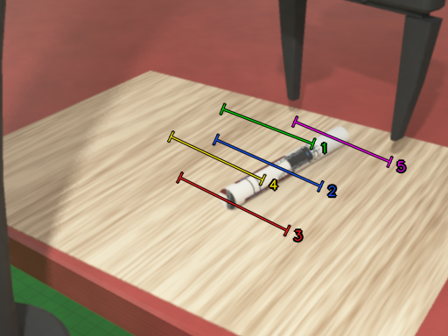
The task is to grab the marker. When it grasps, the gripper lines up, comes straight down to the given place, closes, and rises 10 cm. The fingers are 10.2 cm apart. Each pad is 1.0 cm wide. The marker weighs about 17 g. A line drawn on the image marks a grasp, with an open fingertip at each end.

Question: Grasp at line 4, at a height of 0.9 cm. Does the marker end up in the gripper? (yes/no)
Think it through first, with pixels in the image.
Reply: Open fingertips: (170, 136) and (262, 179)
Way in: a finger hits the marker at (259, 174).
Answer: no
